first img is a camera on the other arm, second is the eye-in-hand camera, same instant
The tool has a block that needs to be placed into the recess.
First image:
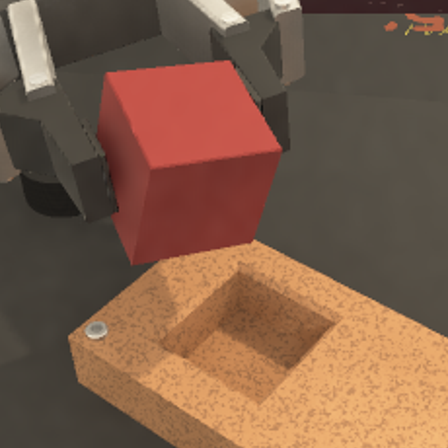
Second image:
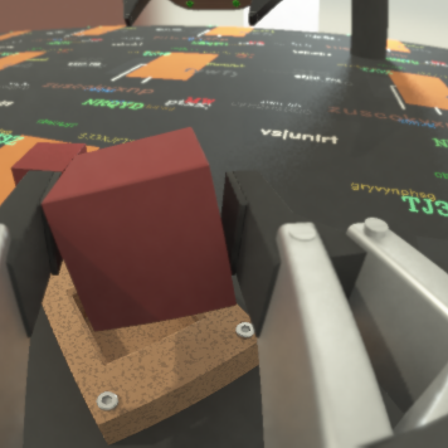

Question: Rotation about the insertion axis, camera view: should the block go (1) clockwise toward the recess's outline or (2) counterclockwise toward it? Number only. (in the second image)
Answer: 2
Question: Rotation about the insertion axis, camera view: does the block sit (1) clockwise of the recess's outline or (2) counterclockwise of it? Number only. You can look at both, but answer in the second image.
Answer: 1
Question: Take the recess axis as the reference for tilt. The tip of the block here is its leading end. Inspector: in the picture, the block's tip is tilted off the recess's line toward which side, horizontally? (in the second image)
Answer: Right
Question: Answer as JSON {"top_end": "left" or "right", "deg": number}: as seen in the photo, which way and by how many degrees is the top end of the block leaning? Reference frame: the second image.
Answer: {"top_end": "left", "deg": 10}
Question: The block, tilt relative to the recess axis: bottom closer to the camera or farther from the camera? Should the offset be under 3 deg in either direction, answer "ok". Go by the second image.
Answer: closer
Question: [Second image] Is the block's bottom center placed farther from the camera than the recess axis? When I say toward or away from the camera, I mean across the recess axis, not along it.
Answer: no
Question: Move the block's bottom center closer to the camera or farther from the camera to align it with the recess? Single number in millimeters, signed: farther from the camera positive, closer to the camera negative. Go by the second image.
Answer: 19.9
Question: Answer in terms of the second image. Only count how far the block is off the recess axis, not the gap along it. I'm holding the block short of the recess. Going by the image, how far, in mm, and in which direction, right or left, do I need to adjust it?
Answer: 10.0 mm, left
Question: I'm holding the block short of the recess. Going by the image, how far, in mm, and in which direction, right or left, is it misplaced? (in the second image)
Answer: 10.0 mm, right
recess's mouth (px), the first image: [246, 327]
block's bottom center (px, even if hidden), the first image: [171, 207]
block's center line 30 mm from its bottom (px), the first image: [190, 121]
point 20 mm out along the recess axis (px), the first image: [244, 274]
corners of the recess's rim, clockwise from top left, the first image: [157, 337], [237, 266], [335, 318], [257, 398]
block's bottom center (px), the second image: [163, 280]
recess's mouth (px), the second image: [131, 305]
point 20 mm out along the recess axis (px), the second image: [125, 265]
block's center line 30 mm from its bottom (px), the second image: [132, 173]
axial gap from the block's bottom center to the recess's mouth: 31.9 mm
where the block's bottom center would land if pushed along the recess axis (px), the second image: [167, 348]
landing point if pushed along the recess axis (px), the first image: [181, 295]
